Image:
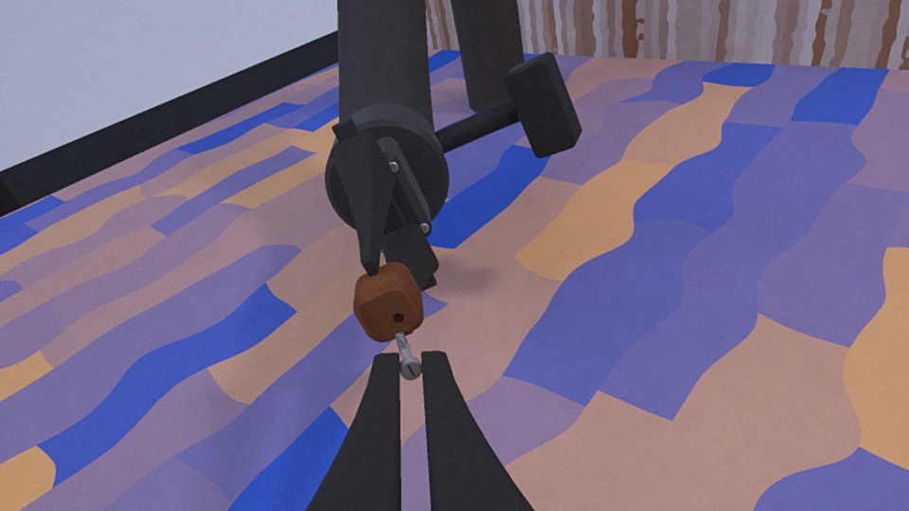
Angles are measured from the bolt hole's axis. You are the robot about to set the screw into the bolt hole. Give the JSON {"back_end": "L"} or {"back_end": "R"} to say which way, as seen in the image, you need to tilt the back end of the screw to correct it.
{"back_end": "L"}
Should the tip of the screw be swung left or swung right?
It should be swung right.
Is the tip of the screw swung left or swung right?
It's swung left.
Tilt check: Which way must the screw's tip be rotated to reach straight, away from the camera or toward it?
The tip must be rotated 7° toward the camera.
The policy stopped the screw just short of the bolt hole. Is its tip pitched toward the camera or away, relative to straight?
Its tip is pitched away from the camera.
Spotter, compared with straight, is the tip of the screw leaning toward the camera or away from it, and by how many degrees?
Away from the camera, 7°
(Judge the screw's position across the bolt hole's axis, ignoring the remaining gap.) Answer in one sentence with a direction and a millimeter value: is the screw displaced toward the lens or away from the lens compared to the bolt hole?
It is displaced 3.8 mm toward the lens.
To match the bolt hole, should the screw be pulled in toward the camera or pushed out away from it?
Pushed out
